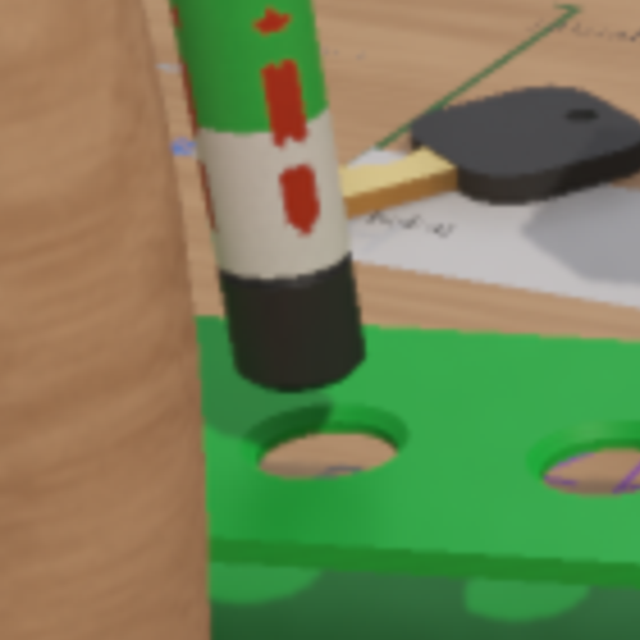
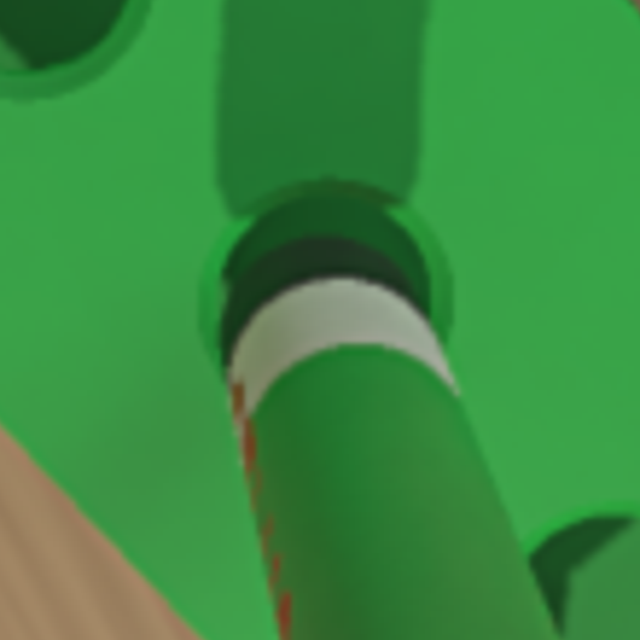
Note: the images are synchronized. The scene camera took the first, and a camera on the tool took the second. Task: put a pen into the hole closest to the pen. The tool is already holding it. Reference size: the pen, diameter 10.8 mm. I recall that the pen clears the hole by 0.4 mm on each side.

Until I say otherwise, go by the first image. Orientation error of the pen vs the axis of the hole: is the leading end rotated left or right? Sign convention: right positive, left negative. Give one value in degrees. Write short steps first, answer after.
Leading end at (302, 369)
30 mm back along its center line: (243, 19)
If it were straight, that would be at (249, 20)
The difference has a component of 5.1 px left
At about 13.22 px/mm, that's 5.1 / 13.22 = 0.4 mm
Its rear end leans asin(0.4 / 30) = 1° that way, so its leading end points right
So: 1
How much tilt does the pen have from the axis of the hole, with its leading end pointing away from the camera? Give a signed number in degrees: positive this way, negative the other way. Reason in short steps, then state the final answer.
If it were straight, the pen would be seen about 65° from end-on
It's seen about 66° from end-on
Its rear end leans 66 - 65 = 1° away from the camera, so its leading end points toward the camera
So: -1
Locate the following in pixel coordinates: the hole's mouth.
(324, 440)
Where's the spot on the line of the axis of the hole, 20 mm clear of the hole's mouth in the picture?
(291, 219)
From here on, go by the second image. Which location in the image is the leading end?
(320, 330)
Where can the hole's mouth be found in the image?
(325, 304)
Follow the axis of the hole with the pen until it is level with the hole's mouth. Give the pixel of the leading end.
(310, 297)
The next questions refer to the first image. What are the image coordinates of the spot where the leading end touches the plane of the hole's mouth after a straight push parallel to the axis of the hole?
(313, 441)
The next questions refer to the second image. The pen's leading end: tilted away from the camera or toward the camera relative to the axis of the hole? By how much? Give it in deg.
1° away
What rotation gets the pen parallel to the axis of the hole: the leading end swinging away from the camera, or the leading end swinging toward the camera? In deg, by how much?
1° toward
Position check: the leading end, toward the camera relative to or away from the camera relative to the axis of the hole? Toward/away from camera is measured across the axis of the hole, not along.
Toward
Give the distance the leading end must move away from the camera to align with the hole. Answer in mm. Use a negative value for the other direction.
0.6
